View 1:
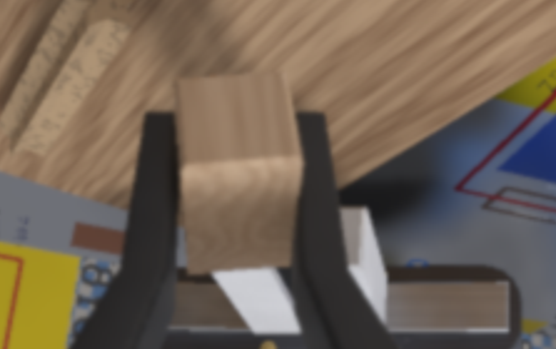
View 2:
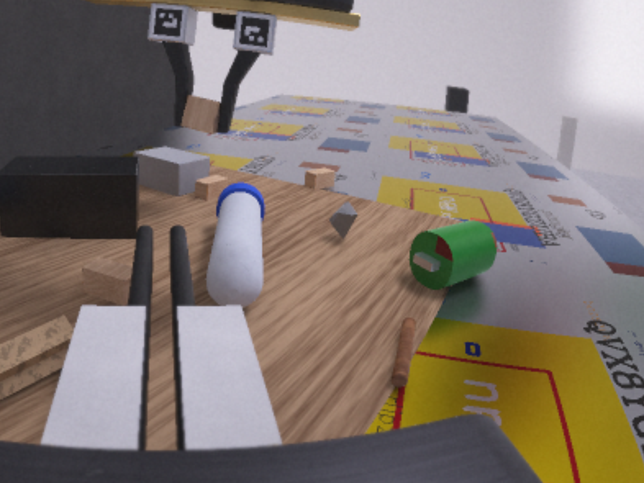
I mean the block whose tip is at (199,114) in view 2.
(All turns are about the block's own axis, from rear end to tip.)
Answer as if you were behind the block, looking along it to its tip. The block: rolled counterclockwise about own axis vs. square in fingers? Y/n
Yes

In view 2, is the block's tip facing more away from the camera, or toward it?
Toward

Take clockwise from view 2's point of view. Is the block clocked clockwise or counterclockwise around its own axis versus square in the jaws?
Clockwise
